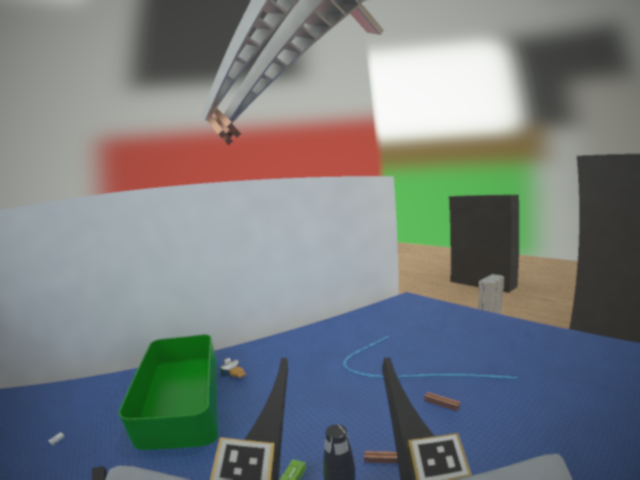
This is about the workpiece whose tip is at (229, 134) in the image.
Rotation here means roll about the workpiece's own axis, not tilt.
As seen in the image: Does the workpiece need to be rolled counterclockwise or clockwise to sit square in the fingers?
counterclockwise
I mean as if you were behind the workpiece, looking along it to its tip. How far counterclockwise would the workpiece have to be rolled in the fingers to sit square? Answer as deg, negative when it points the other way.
-18
